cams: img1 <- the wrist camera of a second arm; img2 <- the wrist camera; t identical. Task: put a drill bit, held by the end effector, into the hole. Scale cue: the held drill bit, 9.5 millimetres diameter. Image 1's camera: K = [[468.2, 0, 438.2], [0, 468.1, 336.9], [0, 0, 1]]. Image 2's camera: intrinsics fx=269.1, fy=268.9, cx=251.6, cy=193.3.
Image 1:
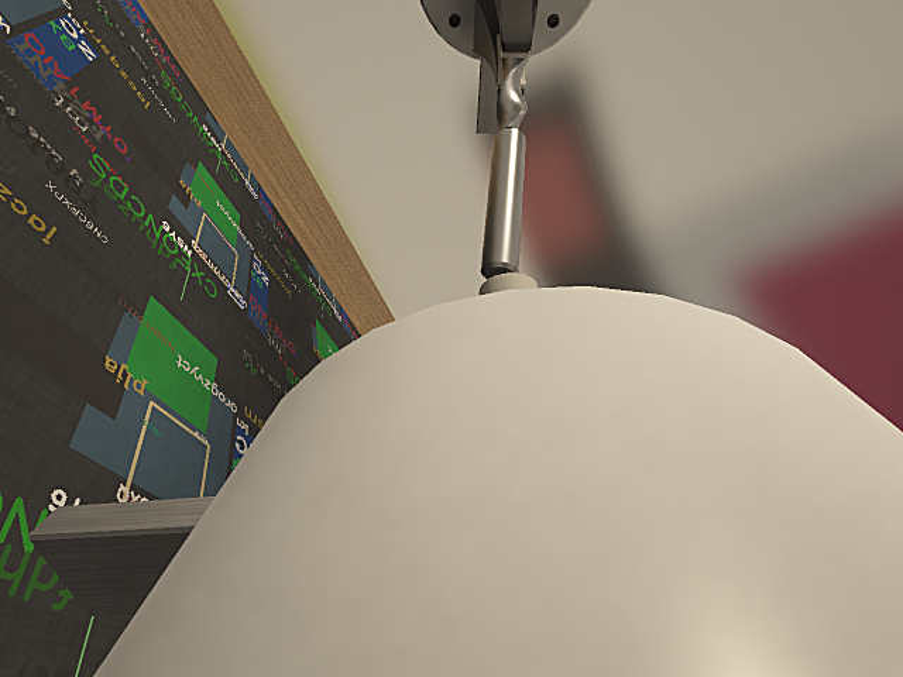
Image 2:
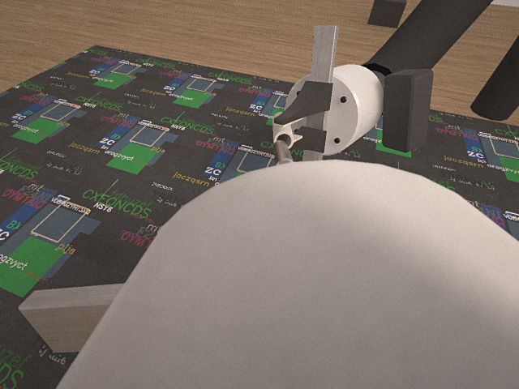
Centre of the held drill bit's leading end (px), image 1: (499, 275)
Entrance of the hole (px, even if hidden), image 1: (507, 288)
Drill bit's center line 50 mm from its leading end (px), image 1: (510, 131)
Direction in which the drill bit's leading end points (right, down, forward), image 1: [-0.12, 0.90, -0.41]
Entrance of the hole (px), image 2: (283, 141)
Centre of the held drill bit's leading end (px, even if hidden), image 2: (280, 146)
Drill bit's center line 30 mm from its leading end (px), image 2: (283, 158)
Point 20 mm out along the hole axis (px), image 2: (285, 152)
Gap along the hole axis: 6 mm
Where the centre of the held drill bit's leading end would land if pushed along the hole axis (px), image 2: (279, 143)
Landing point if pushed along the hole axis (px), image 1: (501, 295)

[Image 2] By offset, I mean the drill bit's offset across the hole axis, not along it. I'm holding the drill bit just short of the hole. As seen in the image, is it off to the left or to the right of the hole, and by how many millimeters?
To the left, 3 mm

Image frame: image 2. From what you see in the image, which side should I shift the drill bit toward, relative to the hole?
The right

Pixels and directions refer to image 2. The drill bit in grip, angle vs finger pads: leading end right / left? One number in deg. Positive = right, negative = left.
-3

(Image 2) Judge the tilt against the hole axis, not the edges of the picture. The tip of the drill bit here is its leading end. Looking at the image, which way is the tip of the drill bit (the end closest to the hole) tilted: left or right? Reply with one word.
left

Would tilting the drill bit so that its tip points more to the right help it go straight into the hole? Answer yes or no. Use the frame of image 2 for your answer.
yes

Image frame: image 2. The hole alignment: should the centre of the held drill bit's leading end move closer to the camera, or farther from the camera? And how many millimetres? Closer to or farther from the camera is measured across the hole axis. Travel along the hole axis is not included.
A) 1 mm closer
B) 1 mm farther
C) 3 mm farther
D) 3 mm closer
A

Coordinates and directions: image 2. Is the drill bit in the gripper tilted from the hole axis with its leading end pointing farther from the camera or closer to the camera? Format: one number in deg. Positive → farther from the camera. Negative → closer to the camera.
8

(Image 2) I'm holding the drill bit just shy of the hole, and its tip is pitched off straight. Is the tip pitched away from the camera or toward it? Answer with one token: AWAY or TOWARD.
AWAY

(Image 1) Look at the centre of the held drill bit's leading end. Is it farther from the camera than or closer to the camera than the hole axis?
Farther

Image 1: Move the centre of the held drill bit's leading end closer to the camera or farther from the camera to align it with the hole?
Closer
